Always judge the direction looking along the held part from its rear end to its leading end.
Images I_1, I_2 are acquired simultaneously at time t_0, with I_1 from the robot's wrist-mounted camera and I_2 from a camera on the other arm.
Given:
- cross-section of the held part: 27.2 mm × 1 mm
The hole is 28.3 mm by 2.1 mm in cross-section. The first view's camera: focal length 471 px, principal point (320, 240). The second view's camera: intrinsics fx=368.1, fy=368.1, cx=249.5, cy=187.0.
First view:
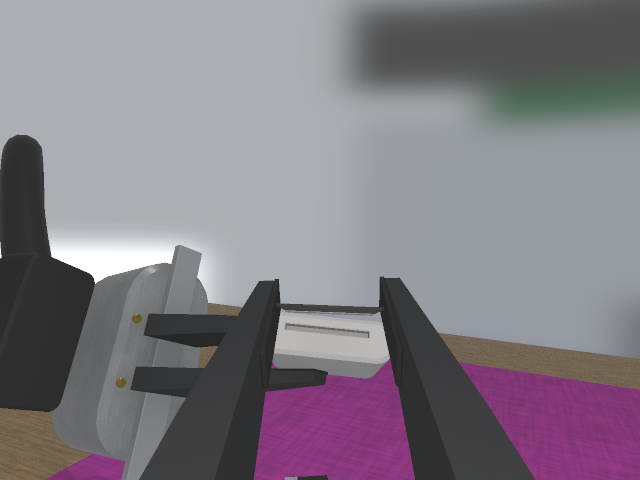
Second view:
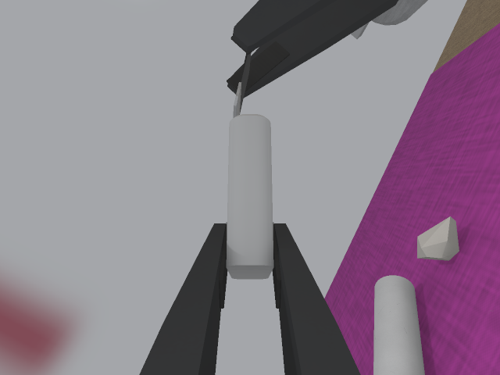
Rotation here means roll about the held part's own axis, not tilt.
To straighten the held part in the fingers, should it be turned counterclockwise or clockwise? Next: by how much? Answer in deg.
Counterclockwise, 3°

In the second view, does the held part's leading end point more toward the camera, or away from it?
Toward
